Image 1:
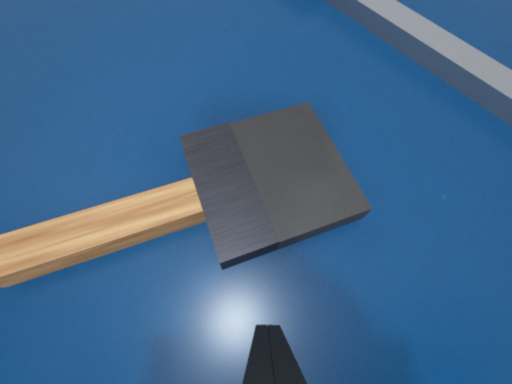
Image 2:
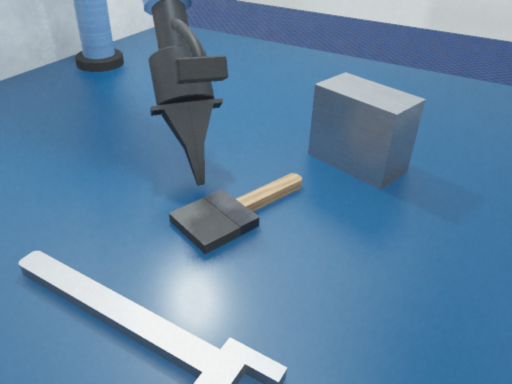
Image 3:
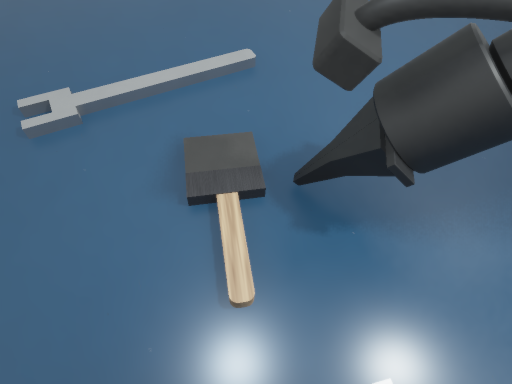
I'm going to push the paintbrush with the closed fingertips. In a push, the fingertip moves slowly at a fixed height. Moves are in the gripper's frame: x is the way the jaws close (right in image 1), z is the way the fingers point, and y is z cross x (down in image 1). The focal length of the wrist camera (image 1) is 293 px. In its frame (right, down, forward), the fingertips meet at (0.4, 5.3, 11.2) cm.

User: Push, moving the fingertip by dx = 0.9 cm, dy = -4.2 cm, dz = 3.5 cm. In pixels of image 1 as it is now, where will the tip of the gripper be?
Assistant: (286, 201)

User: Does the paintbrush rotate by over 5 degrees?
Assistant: Yes.
